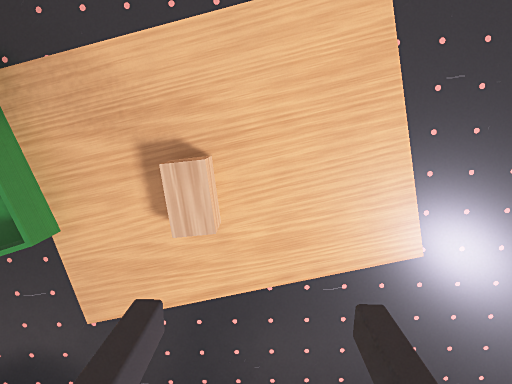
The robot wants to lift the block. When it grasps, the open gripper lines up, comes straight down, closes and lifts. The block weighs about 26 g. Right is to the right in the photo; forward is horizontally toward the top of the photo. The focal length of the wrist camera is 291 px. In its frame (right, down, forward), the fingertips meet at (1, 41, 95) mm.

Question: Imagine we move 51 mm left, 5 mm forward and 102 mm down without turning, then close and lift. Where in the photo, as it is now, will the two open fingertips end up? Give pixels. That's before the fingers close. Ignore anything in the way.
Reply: (137, 213) and (229, 214)

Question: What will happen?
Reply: The fingers miss it, and close on air.
